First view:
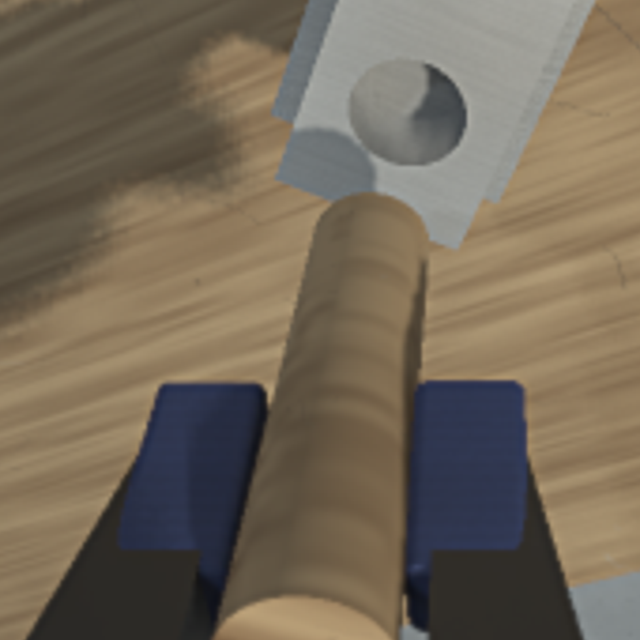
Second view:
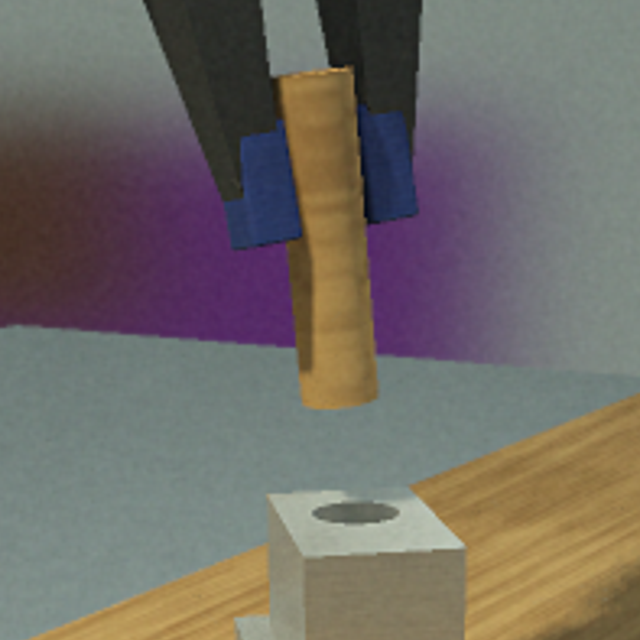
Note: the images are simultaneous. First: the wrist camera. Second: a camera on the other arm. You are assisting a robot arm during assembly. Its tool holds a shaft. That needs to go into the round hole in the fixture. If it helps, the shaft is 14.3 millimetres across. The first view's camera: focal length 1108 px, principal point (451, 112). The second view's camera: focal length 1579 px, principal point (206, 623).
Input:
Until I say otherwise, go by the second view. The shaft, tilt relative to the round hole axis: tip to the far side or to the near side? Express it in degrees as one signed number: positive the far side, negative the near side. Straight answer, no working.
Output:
3

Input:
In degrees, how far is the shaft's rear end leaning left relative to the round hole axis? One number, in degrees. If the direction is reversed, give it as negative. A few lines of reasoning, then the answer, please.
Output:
Tip at (340, 399)
50 mm back along its center line: (315, 118)
If it were straight, that would be at (338, 115)
The difference has a component of 23.4 px left
At about 5.75 px/mm, that's 23.4 / 5.75 = 4.1 mm
Its rear end leans asin(4.1 / 50) = 5° that way, so its tip points right
So: 5

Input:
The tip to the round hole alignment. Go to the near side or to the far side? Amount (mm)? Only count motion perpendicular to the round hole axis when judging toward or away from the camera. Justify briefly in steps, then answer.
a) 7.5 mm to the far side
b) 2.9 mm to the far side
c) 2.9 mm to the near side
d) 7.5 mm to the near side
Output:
The second view: tip at (340, 399), round hole at (355, 512)
The first view: tip at (371, 242), round hole at (407, 114)
Let g be the gap along the axis, d the offset away from the second view's camera, and s the offset to the right in the second view
s ≈ -2.8 mm
In the second view it looks 21.0 mm out along the axis: 0.97 g + 0.25 d = 21.0
In the first view it looks 16.3 mm out along the axis: 0.47 g + 0.86 d - 0.21 s = 16.3
Solving: g = 19.7 mm, d = 7.5 mm
So: d
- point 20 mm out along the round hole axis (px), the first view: (381, 189)
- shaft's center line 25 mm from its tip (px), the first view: (349, 378)
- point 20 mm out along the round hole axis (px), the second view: (355, 405)
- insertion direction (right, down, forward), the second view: [0.03, 0.95, 0.32]
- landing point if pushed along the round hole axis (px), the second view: (340, 503)
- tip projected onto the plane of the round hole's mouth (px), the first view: (397, 163)

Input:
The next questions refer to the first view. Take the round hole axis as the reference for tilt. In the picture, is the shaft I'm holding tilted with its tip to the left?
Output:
Yes

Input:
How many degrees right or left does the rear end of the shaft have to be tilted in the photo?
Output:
5° left.

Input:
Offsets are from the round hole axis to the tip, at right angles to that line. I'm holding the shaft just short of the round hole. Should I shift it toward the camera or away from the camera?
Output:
I should shift it toward the camera.

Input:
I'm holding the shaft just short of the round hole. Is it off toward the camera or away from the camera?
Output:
It's off away from the camera.
